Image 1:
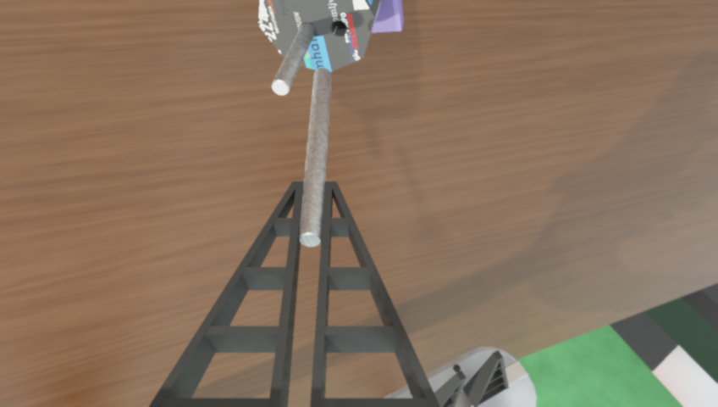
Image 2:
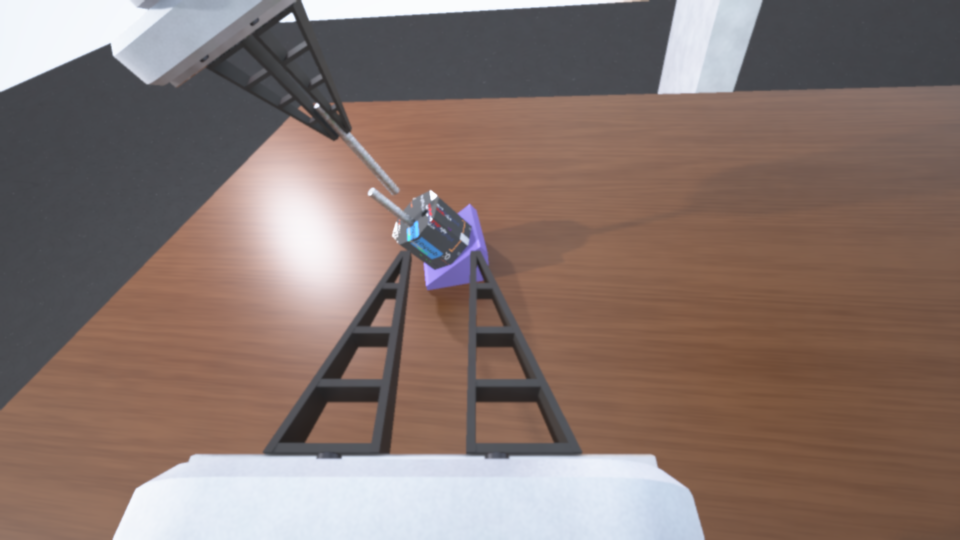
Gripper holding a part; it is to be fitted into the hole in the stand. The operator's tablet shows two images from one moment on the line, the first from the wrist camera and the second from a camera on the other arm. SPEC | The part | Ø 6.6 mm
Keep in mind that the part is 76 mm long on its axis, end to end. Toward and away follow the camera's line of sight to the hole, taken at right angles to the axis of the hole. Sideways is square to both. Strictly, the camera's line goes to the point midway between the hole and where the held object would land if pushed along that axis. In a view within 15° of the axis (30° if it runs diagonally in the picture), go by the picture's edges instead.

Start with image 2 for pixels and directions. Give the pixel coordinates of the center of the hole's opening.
[424, 212]
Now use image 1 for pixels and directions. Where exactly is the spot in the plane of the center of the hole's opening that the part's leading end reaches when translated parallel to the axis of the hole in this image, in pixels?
[338, 34]
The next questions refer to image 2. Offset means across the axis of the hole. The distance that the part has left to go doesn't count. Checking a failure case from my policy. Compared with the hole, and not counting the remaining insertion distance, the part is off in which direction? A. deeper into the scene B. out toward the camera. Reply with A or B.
B
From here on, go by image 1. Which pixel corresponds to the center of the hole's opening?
[339, 29]
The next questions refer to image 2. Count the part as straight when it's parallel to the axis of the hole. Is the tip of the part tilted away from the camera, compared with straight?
Yes
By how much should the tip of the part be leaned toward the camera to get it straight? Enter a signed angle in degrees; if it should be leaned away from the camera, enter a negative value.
7.1°
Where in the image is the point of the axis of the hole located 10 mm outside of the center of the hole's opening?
[414, 204]
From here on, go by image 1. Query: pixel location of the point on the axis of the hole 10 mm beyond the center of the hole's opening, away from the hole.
[333, 42]
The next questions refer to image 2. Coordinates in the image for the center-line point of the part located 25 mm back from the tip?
[373, 166]
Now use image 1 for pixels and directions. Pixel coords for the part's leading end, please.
[322, 74]
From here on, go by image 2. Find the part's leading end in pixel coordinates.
[396, 192]
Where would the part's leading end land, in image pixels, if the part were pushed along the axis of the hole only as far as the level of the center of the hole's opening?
[424, 215]
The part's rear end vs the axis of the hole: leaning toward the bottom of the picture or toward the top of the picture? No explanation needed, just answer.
Up
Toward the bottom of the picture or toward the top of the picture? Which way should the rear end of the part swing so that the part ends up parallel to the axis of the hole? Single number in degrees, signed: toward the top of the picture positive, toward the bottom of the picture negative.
-8.1
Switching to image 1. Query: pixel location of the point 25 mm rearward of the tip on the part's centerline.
[319, 118]
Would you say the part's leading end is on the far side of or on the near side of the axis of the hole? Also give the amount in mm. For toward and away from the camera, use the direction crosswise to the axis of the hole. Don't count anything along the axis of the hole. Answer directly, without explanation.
2.5 mm to the far side
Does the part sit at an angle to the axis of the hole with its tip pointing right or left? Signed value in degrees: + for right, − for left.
-10.4
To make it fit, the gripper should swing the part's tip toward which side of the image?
Right
